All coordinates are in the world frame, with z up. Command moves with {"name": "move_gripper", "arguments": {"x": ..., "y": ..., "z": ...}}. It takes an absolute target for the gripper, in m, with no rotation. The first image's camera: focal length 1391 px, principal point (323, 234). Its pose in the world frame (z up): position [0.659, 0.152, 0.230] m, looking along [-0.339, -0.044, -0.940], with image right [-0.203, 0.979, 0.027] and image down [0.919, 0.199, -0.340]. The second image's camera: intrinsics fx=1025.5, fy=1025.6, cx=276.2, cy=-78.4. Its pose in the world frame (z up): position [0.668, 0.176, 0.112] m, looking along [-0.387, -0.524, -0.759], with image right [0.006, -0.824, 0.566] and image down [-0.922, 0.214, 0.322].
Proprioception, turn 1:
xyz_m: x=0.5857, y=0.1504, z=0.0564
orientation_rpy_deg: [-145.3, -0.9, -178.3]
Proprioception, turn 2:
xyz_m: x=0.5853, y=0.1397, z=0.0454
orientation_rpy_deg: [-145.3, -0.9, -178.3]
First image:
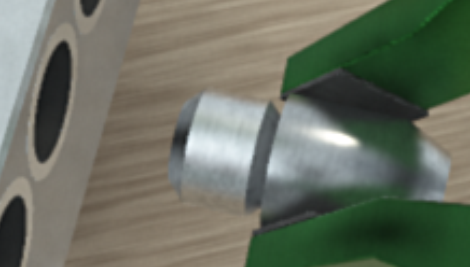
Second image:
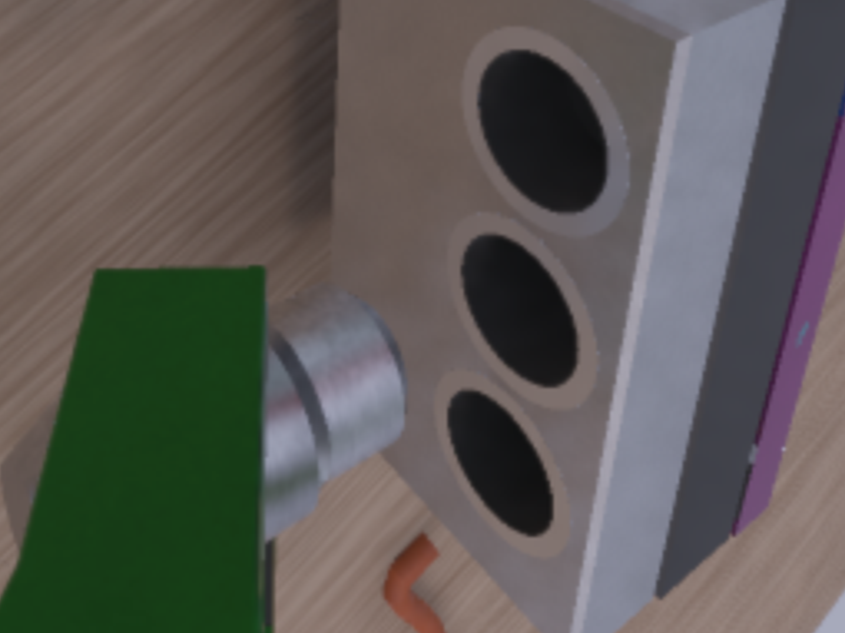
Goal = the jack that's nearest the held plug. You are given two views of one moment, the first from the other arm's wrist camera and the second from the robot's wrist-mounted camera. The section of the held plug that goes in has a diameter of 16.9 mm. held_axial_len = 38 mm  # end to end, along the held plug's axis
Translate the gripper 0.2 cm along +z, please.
{"name": "move_gripper", "arguments": {"x": 0.5853, "y": 0.1397, "z": 0.0474}}
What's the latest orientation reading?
[-145.3, -0.9, -178.3]
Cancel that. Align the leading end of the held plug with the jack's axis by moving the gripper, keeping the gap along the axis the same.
{"name": "move_gripper", "arguments": {"x": 0.5849, "y": 0.1397, "z": 0.0495}}
